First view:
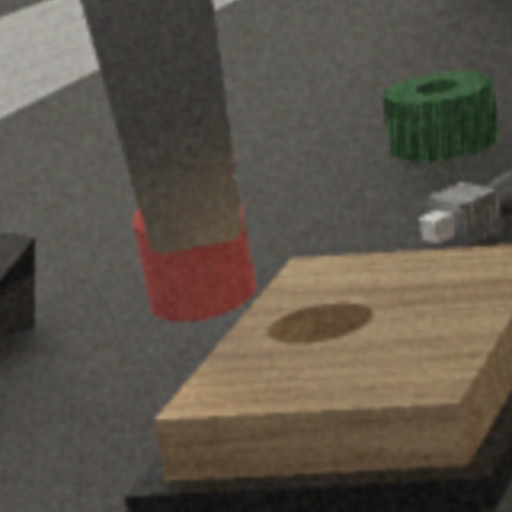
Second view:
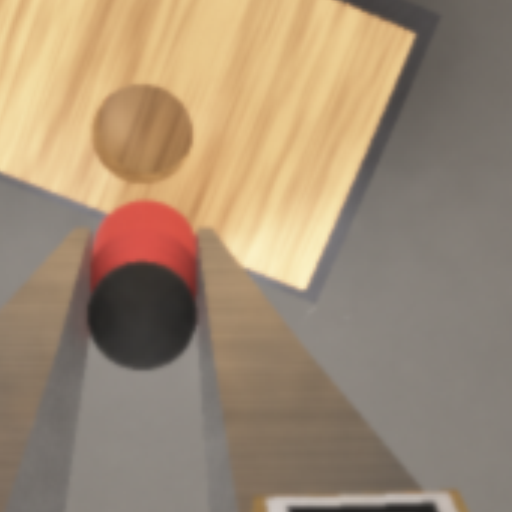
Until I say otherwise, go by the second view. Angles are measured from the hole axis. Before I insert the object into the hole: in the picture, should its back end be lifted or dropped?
Lifted

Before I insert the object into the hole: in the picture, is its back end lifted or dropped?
Dropped

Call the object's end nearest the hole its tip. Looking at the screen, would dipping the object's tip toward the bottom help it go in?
Yes

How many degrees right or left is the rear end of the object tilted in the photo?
5° right.

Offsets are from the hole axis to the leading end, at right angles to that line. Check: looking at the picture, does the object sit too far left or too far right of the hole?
Too far right

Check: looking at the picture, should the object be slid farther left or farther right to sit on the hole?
Farther left

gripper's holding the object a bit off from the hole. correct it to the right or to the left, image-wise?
to the left

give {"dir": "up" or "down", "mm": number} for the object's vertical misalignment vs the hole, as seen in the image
{"dir": "down", "mm": 21.3}

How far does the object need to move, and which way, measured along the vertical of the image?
21.3 mm toward the top

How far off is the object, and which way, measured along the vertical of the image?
21.3 mm toward the bottom
